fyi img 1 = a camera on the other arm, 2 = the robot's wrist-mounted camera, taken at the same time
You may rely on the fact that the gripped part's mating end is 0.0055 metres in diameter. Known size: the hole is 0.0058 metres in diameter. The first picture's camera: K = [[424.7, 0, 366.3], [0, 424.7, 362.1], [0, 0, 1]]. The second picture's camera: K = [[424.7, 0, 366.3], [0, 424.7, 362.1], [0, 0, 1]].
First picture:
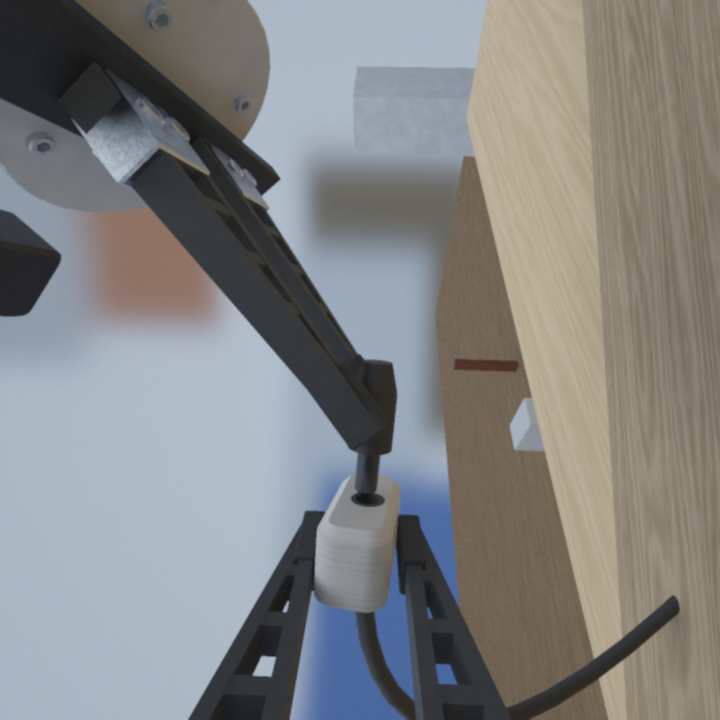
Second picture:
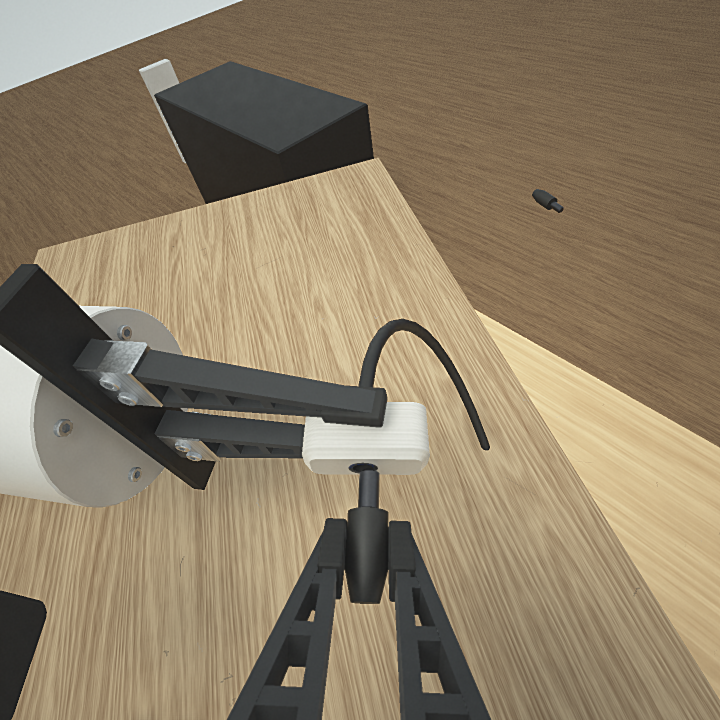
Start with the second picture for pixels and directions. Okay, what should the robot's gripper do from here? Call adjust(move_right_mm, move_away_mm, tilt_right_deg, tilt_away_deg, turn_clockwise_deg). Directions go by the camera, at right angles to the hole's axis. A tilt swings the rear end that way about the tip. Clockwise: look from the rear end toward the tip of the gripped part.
adjust(-1.8, 1.0, 2, -2, 0)
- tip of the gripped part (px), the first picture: (365,491)
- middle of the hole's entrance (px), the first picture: (367,499)
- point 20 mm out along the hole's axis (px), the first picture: (373,415)
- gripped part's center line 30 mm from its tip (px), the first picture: (377,367)
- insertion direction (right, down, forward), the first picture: [-0.06, 0.99, 0.11]
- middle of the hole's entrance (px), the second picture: (363,468)
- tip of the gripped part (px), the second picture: (369,470)
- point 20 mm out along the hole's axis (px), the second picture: (362,545)
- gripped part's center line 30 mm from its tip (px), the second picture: (365,596)
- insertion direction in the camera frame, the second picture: [0.01, -0.82, 0.57]
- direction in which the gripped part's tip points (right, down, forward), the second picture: [0.04, -0.84, 0.55]
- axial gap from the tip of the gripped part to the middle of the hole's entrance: 1.1 mm
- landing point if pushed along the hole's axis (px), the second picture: (369,467)
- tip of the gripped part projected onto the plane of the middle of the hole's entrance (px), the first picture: (365,495)
